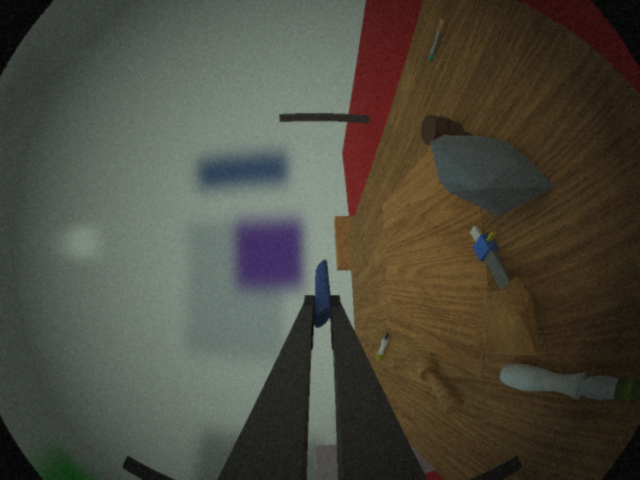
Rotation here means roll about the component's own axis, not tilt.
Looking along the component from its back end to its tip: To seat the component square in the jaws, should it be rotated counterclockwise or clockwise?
counterclockwise
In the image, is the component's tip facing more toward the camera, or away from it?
away
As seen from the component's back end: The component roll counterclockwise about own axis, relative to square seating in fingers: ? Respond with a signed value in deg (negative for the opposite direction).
-29.5
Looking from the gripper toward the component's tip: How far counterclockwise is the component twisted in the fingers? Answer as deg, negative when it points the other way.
-29.5
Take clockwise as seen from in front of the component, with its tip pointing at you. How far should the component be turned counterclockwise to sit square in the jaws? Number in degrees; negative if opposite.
-29.5
